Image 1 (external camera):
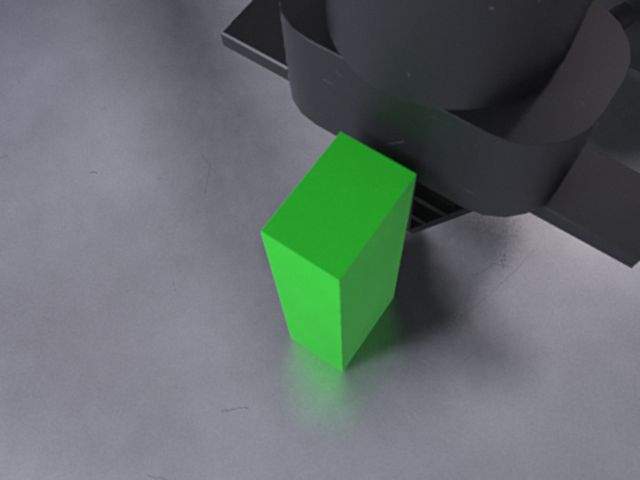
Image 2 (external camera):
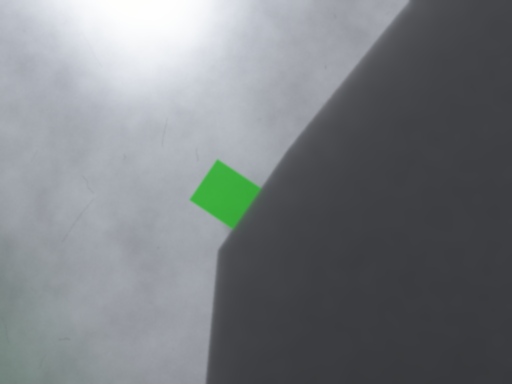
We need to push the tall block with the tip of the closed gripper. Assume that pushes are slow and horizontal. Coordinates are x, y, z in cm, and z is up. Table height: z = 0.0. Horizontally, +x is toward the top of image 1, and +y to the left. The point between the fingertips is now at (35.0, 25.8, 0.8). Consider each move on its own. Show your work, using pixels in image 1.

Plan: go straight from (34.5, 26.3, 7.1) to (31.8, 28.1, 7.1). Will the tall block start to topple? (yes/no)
Center of mass: (341, 271)
Path: (412, 132) to (347, 221)
The push is 7.1 cm up, and the edge of the base is 1.6 cm past the center of mass.
Tipping takes table friction over about 0.2, and most tables have more.
Answer: yes

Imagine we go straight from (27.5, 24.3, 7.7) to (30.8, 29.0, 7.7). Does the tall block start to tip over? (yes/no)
Center of mass: (341, 271)
Path: (529, 382) to (315, 248)
The push is 7.7 cm up, and the edge of the base is 1.3 cm past the center of mass.
Tipping takes table friction over about 0.2, and most tables have more.
Answer: yes
